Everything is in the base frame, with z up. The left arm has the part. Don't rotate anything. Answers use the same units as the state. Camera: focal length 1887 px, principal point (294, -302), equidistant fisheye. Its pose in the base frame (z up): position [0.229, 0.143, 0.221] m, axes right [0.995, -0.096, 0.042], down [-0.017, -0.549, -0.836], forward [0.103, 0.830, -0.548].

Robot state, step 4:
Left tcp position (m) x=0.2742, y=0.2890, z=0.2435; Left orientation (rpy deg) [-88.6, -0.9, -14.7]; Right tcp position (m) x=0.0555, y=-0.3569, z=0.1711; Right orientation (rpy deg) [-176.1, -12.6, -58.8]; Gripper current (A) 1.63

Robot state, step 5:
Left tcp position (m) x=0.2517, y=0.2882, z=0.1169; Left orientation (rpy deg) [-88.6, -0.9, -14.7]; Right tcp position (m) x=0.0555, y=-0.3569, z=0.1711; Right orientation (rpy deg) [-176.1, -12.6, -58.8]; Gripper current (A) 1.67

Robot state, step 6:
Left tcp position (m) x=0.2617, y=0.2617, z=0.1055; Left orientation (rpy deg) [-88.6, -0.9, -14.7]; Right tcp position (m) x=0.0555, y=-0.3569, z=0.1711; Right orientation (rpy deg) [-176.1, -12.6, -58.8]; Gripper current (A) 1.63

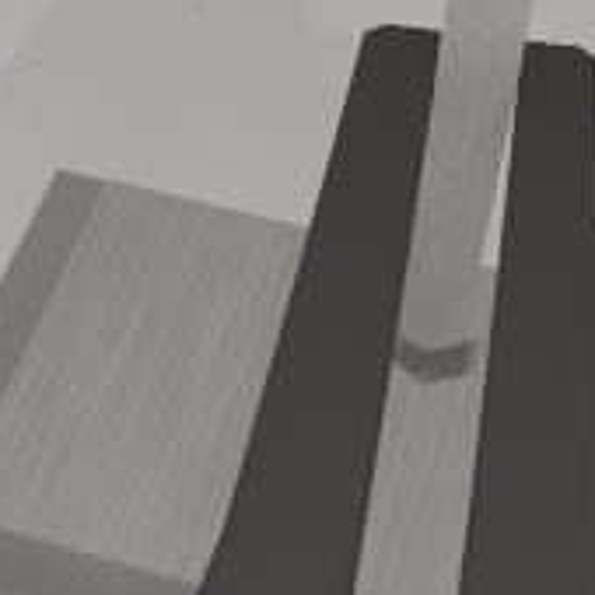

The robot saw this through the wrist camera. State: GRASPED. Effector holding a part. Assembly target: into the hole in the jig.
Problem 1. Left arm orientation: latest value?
[-88.6, -0.9, -14.7]
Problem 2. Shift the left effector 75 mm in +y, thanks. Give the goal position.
x=0.2617, y=0.3367, z=0.1055
